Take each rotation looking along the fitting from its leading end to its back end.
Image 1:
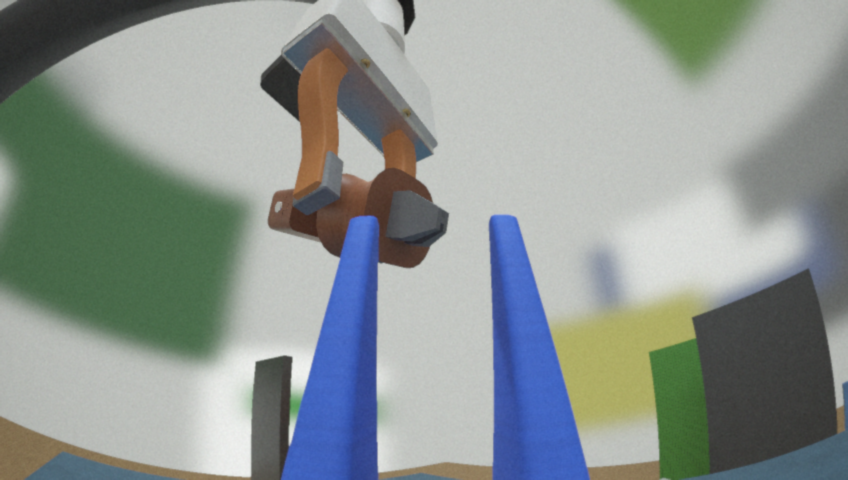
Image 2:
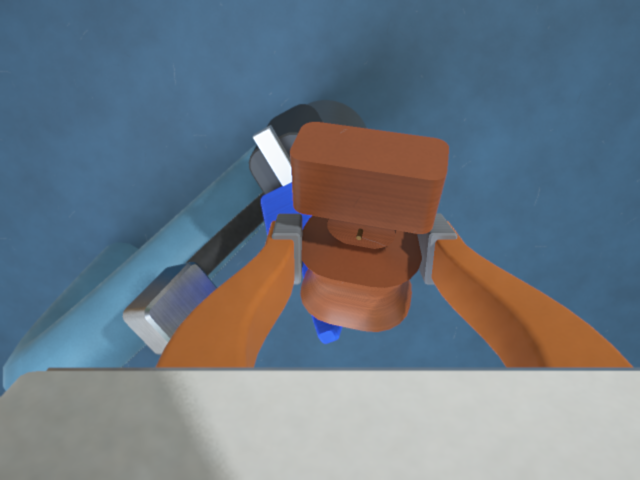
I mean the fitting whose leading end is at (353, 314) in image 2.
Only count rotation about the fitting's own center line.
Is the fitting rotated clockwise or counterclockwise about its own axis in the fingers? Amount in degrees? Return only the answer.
14° counterclockwise
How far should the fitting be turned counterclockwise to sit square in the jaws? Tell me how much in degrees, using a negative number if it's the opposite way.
-14
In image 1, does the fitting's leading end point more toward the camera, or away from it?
toward
